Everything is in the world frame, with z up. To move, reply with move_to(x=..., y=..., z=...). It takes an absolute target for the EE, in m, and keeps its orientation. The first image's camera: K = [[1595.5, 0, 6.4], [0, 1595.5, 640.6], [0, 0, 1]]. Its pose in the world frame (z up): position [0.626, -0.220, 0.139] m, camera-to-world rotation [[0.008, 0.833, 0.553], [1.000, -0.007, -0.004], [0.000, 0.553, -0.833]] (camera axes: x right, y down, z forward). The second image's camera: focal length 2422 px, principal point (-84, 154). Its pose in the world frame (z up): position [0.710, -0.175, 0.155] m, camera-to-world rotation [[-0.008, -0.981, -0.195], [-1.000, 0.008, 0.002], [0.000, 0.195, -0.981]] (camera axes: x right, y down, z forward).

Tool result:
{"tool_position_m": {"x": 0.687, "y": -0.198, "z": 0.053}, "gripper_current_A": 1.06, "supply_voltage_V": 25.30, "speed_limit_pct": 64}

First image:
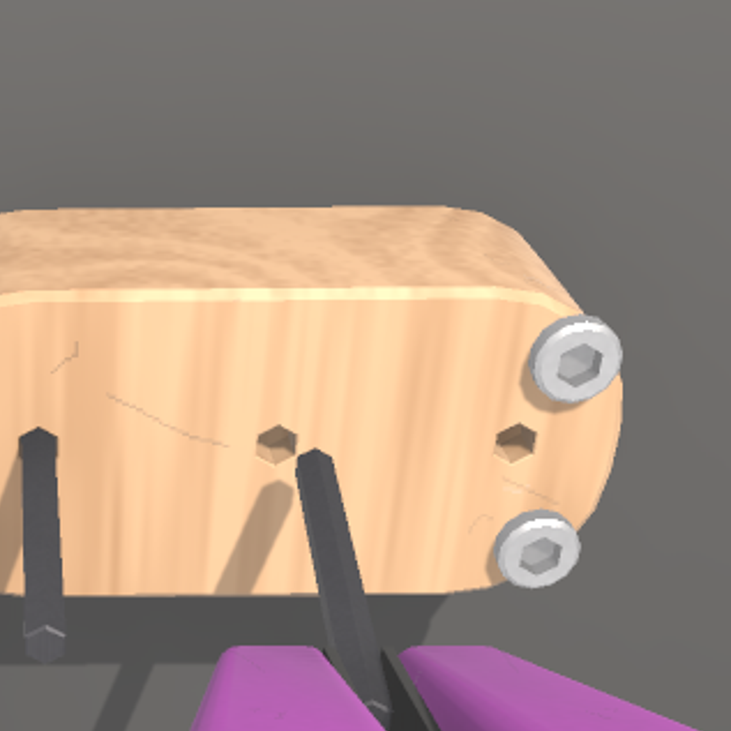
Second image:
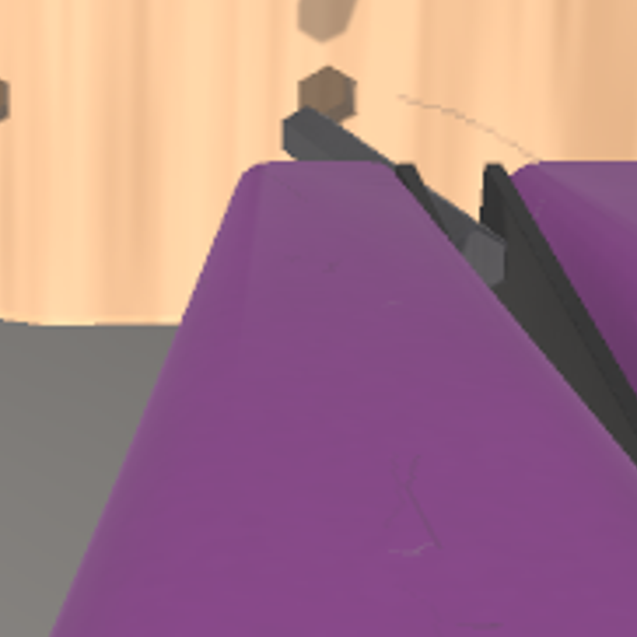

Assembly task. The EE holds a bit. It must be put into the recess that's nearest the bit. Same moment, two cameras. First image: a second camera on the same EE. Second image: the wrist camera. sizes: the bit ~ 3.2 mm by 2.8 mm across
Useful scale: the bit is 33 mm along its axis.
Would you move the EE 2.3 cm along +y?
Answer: move_to(x=0.687, y=-0.175, z=0.053)

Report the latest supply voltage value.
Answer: 25.30 V
